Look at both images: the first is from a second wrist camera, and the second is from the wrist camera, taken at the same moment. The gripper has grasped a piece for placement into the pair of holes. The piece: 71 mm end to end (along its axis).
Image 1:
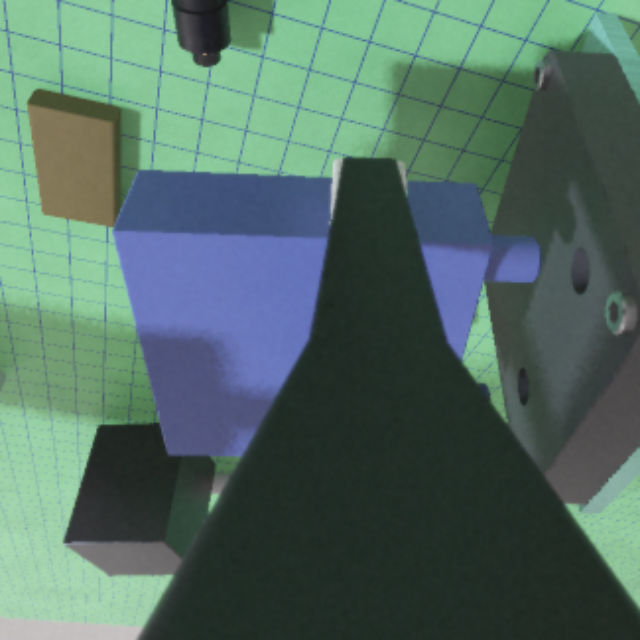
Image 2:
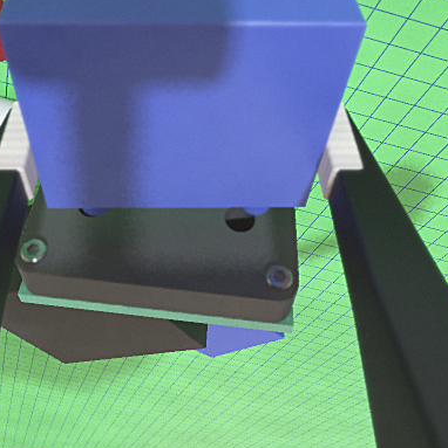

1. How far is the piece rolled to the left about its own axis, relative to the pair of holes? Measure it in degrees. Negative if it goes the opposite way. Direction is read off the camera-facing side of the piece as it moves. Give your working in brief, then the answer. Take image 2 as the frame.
Across its leading end, its midline runs from (82,203) to (268,202)
Matched to the pair of holes, that would run from (84,192) to (269,213)
So it's rolled about 7° to the right
Final answer: -7
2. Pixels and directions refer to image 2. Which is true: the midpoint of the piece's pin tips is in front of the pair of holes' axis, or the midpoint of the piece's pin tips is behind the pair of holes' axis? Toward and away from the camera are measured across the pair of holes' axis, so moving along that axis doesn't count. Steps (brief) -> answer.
Image 2: leading end at (176,203), pair of holes at (165,211)
Image 1: leading end at (508,338), pair of holes at (548,335)
Let g be the gap along the axis, d the offset away from image 2's camera, and s the offset to the right in image 2
s ≈ 3.0 mm
In image 2 it looks 2.0 mm out along the axis: 0.53 g + 0.85 d - 0.01 s = 2.0
In image 1 it looks 7.8 mm out along the axis: 0.95 g + 0.22 d - 0.24 s = 7.8
Solving: g = 9.8 mm, d = -3.7 mm
Final answer: in front
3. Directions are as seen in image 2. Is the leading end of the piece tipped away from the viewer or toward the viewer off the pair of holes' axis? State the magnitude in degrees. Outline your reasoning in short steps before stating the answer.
Leading end at (176,203)
50 mm back along its center line: (179,74)
If it were straight, that would be at (175,70)
The difference has a component of 3.6 px toward the viewer
At about 3.27 px/mm, that's 3.6 / 3.27 = 1.1 mm
Its rear end leans asin(1.1 / 50) = 1° that way, so its leading end points away from the viewer
Final answer: 1° away
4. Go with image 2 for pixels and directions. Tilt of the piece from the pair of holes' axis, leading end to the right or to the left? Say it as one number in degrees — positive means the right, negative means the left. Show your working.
Leading end at (176,203)
50 mm back along its center line: (179,74)
If it were straight, that would be at (175,70)
The difference has a component of 4.4 px to the right
At about 4.76 px/mm, that's 4.4 / 4.76 = 0.9 mm
Its rear end leans asin(0.9 / 50) = 1° that way, so its leading end points to the left
Final answer: -1
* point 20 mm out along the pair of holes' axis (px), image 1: (454,333)
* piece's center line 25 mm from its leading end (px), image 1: (385,335)
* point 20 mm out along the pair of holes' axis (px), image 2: (164,169)
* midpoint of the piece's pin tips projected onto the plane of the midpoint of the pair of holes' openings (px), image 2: (176,222)
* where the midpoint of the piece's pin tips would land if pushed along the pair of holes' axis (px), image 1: (556,340)
